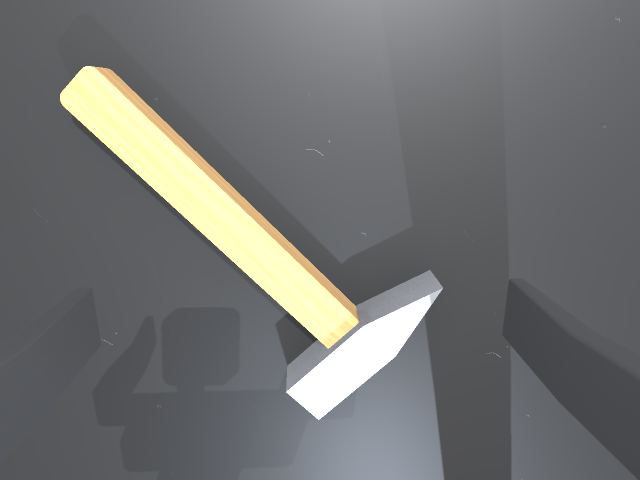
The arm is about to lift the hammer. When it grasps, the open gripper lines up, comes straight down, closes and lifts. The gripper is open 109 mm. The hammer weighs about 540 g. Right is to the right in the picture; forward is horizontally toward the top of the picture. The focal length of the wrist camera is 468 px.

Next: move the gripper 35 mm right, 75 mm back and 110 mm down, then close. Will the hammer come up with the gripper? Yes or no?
No

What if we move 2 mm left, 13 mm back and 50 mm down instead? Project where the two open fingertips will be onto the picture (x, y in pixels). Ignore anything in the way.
(151, 288) and (440, 282)

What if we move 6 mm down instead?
(106, 307) and (496, 298)
